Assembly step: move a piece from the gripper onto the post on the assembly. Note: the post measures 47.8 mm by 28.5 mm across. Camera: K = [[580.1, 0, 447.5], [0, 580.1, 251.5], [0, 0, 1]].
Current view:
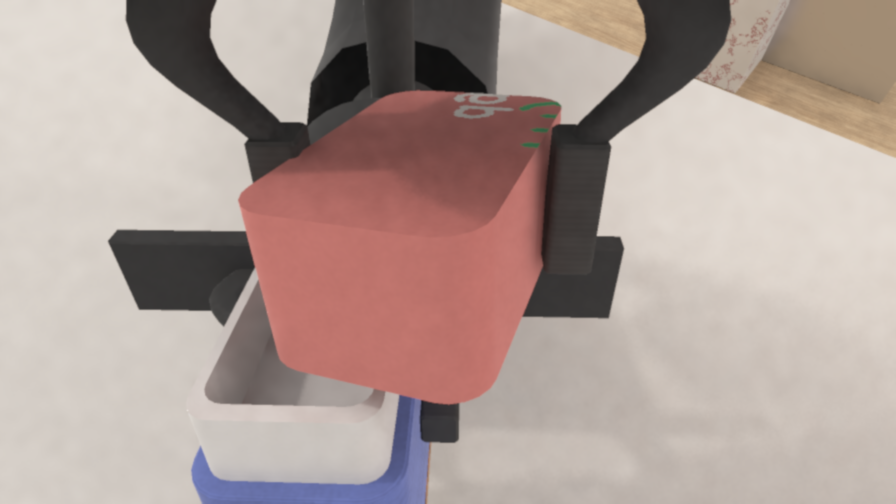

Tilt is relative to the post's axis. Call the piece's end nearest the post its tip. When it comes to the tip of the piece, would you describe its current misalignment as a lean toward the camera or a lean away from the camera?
Toward
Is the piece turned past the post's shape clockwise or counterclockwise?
clockwise
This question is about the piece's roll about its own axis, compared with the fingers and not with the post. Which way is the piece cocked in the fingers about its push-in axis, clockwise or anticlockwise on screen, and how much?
clockwise, 18°
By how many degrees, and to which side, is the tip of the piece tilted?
2° to the right
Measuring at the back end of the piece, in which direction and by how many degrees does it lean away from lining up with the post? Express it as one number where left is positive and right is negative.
+2°
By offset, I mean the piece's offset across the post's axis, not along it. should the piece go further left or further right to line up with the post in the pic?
further left
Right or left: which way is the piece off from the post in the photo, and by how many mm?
Right, 20.3 mm
